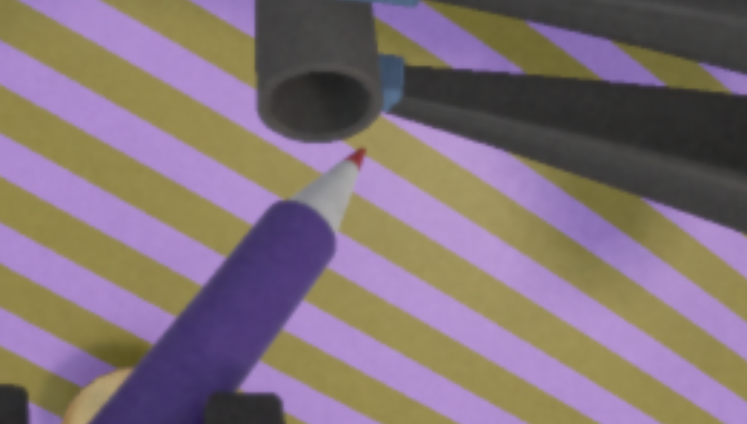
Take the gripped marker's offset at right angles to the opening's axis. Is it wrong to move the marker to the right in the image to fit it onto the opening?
Yes
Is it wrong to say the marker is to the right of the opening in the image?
No
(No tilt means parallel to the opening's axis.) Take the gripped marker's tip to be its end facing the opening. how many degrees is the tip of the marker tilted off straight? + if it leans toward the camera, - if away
-21°
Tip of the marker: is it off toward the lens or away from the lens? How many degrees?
Away from the lens, 21°
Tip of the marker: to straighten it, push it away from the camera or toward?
Toward
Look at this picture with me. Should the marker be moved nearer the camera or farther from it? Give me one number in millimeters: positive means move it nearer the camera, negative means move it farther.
+6.9 mm
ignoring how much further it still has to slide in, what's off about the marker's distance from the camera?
it's too far
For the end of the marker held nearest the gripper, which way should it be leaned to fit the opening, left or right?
right
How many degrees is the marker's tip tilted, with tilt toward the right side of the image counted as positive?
26°
